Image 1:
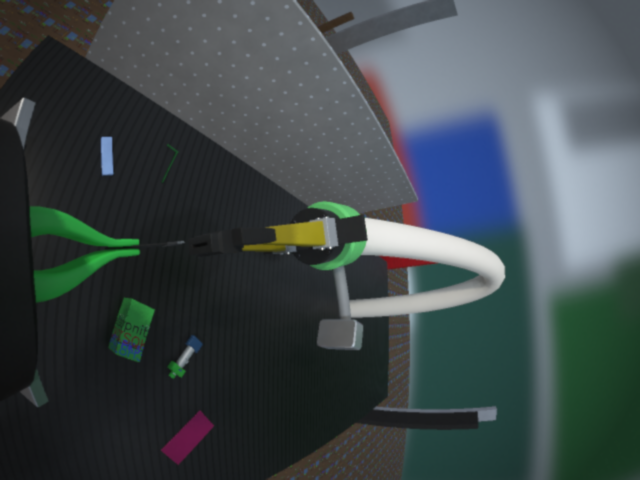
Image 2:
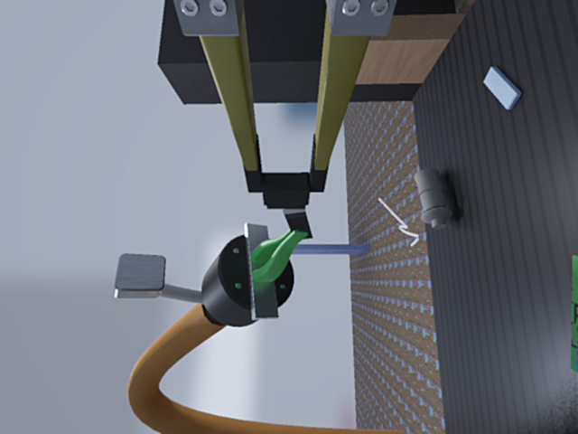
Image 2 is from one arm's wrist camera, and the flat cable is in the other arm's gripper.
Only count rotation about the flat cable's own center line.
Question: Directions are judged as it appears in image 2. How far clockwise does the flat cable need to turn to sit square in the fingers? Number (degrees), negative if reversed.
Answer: -7.0
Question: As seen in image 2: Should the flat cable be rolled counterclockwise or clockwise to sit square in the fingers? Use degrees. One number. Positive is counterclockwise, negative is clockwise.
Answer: 7.0
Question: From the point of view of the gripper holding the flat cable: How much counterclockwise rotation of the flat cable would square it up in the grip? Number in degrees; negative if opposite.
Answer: -7.0
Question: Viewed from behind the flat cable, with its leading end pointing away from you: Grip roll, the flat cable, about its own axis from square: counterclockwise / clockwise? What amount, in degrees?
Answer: counterclockwise, 7.0°
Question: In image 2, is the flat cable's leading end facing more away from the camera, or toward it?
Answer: toward
